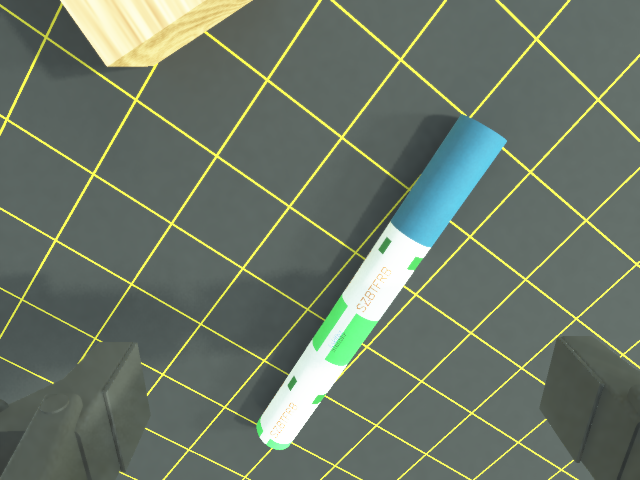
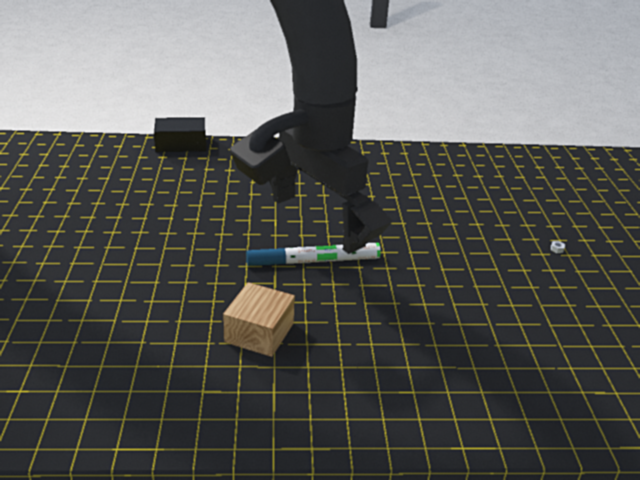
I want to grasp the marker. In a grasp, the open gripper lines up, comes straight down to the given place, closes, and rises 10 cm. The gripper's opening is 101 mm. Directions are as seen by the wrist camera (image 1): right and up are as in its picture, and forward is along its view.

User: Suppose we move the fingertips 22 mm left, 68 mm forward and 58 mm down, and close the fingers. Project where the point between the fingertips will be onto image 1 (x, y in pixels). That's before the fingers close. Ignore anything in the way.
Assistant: (284, 466)

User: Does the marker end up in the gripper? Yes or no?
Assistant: No

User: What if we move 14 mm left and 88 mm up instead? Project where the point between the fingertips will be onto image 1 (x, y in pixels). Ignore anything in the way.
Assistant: (293, 25)

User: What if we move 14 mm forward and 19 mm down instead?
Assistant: (345, 428)

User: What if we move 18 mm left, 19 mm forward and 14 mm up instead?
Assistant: (284, 306)

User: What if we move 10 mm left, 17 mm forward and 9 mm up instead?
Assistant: (310, 325)

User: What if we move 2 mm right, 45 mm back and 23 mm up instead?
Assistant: (380, 319)

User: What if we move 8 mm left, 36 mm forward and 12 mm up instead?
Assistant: (318, 305)

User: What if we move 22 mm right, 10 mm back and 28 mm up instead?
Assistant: (450, 265)

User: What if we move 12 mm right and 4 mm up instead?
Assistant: (396, 358)
